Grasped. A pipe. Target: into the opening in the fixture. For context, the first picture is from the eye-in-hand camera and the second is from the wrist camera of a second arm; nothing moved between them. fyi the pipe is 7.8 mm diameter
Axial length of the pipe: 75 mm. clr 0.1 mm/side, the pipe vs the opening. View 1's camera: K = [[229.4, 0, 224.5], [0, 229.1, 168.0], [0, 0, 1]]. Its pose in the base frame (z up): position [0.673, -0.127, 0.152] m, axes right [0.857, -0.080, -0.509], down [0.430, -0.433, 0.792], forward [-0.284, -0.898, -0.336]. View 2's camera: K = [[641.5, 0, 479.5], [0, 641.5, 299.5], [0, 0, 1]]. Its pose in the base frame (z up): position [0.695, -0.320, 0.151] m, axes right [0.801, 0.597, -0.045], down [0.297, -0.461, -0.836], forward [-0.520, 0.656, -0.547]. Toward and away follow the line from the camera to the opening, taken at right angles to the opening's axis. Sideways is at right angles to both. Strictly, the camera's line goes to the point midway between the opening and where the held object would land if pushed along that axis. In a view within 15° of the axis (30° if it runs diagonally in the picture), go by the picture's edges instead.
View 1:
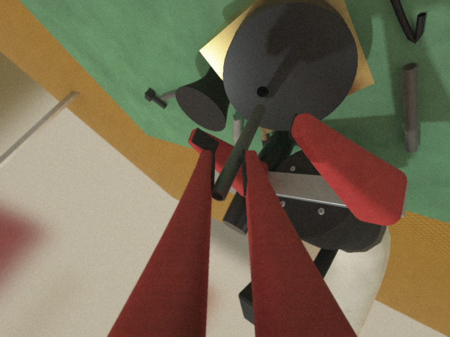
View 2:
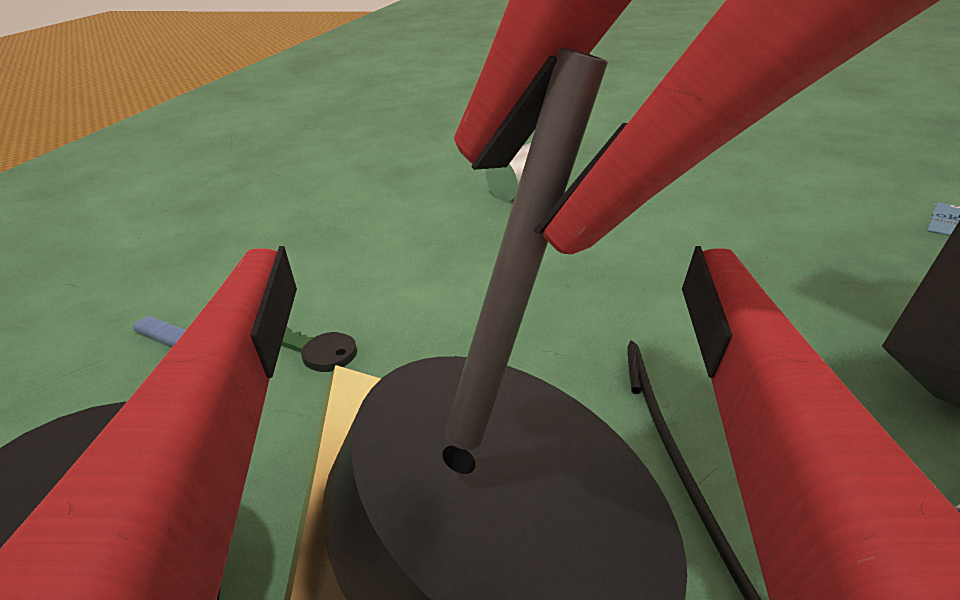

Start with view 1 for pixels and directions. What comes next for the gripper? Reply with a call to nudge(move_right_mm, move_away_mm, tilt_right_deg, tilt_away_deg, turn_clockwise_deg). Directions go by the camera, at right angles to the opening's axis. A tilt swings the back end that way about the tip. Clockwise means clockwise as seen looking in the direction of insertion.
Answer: nudge(0.0, -6.6, 11, -1, 0)
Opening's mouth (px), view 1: [262, 91]
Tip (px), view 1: [260, 109]
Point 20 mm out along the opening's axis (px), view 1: [260, 108]
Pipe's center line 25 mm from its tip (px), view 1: [249, 131]
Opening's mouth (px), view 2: [459, 459]
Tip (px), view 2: [463, 436]
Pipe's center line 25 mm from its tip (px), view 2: [496, 332]
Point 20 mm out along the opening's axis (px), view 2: [498, 394]
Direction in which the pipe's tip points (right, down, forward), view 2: [-0.26, 0.87, 0.42]
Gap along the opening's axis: 11 mm
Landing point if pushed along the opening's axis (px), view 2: [441, 472]
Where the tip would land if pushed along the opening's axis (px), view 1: [261, 100]
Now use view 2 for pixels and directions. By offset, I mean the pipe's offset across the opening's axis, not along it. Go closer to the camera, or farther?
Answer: Farther.
